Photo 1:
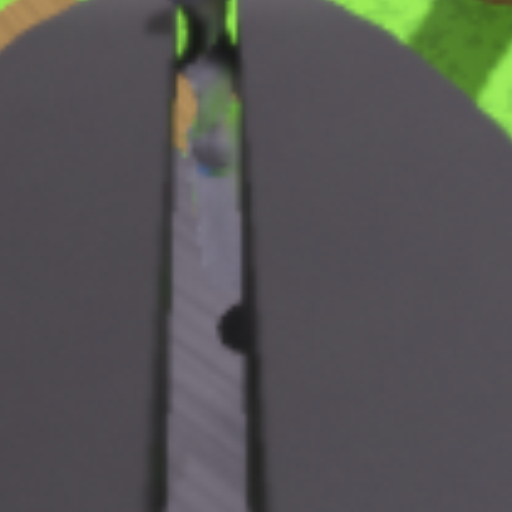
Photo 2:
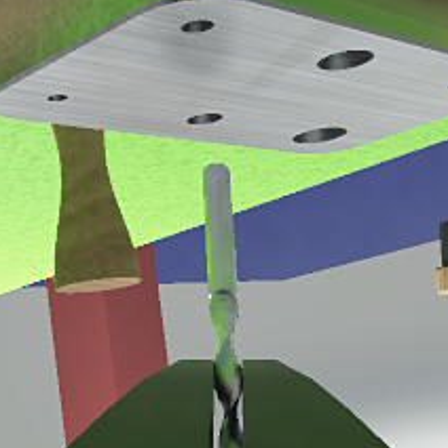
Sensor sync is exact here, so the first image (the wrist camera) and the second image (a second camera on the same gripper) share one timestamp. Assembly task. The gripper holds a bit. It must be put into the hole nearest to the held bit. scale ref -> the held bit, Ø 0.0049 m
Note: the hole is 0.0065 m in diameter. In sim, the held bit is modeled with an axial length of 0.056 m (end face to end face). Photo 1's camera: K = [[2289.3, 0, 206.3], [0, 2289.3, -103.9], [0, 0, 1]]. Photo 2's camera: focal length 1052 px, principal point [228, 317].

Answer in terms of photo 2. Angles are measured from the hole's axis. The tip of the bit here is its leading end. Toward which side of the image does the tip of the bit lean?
Right
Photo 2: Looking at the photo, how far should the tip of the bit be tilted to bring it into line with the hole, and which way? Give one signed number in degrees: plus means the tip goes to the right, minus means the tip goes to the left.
-4°
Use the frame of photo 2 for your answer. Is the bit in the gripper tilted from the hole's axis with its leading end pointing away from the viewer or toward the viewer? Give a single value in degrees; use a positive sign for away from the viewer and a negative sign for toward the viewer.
19
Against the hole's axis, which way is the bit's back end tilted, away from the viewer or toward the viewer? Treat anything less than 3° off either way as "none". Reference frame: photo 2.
Toward
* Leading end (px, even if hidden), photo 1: [231, 266]
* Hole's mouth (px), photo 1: [252, 326]
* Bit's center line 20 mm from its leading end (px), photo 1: [219, 174]
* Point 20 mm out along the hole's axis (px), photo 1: [224, 177]
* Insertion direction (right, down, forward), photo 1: [0.13, 0.76, 0.63]
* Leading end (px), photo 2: [215, 168]
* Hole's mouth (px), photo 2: [204, 119]
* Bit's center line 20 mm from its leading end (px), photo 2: [221, 269]
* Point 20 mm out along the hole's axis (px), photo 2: [219, 228]
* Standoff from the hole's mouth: 9 mm
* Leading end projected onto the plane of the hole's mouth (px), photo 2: [208, 117]
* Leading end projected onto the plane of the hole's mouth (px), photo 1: [244, 334]
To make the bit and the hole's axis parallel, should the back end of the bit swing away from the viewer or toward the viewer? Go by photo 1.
Away
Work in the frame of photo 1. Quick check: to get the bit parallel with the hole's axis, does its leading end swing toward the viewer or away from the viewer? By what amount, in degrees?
20° toward
